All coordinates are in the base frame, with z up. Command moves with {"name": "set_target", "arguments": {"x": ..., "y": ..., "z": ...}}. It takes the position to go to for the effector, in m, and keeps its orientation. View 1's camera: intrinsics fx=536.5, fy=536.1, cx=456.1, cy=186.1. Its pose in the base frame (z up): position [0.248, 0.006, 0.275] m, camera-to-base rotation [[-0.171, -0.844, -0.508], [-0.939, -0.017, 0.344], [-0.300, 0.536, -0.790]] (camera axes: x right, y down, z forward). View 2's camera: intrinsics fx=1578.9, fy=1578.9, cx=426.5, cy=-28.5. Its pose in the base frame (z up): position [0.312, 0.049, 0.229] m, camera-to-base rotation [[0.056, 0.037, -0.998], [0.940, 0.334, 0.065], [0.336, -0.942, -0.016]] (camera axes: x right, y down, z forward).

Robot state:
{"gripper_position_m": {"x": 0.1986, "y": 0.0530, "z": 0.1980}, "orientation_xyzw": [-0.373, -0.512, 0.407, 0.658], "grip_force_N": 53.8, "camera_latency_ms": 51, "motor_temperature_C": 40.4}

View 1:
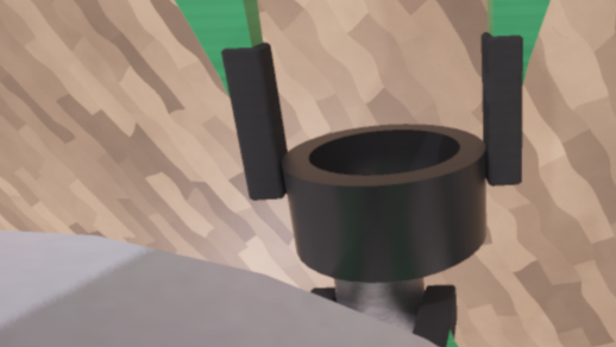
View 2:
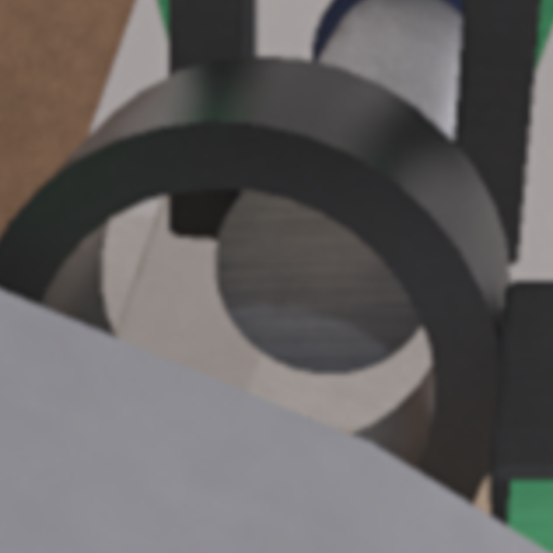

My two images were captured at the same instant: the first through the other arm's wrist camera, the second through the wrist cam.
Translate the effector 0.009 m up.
{"name": "set_target", "arguments": {"x": 0.1986, "y": 0.0530, "z": 0.2070}}
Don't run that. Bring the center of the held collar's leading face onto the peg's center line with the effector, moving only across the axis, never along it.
{"name": "set_target", "arguments": {"x": 0.1991, "y": 0.0563, "z": 0.1992}}
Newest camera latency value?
51 ms
